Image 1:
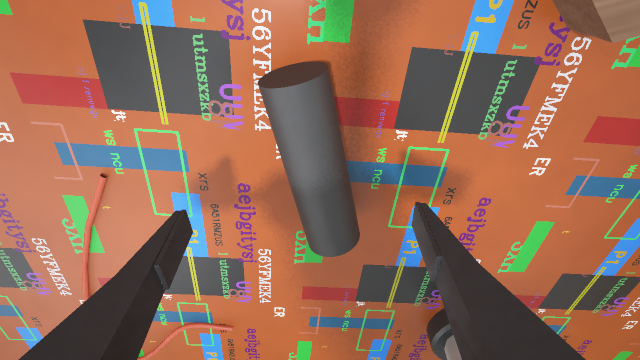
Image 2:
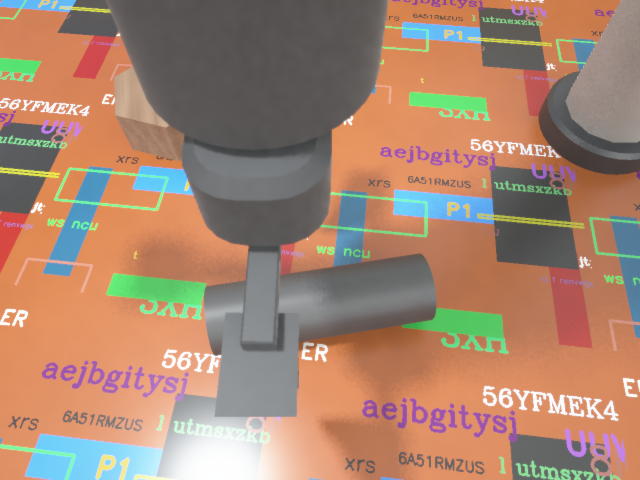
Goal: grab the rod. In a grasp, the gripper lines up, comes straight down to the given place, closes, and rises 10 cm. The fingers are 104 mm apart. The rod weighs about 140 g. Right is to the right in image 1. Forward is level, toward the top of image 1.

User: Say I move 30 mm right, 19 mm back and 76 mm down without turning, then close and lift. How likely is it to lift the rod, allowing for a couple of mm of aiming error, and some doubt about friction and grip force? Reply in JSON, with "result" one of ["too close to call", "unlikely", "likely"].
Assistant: {"result": "likely"}

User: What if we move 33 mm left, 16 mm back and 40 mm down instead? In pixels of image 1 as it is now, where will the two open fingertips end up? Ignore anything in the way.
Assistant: (160, 196) and (337, 190)

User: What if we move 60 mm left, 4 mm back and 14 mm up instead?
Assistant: (44, 251) and (282, 243)
